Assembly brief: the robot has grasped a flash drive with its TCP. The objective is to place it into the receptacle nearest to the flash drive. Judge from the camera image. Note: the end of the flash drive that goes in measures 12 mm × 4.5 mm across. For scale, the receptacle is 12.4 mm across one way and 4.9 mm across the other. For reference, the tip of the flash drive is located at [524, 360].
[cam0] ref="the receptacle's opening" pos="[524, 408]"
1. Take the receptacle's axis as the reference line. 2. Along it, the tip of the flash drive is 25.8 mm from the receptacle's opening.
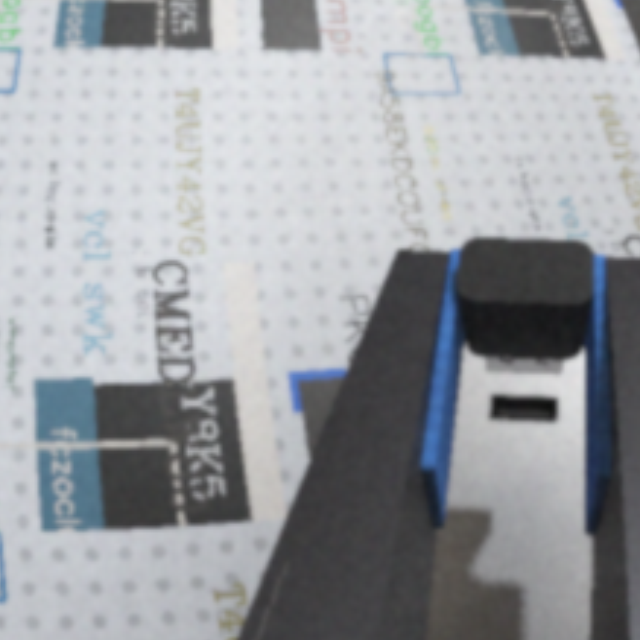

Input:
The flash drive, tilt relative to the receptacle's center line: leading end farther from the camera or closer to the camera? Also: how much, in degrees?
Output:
0°
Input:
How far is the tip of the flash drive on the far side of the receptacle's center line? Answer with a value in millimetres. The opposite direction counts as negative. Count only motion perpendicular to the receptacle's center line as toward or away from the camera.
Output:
0.0
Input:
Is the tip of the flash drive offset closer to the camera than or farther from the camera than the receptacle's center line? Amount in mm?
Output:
0.0 mm
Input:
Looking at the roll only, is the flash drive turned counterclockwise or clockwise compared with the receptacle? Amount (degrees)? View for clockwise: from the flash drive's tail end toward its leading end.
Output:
0°
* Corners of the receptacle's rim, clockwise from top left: [491, 394], [558, 397], [557, 421], [489, 419]
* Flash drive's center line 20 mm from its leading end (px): [525, 309]
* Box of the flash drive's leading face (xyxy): [485, 346, 563, 375]
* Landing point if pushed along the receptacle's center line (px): [523, 408]
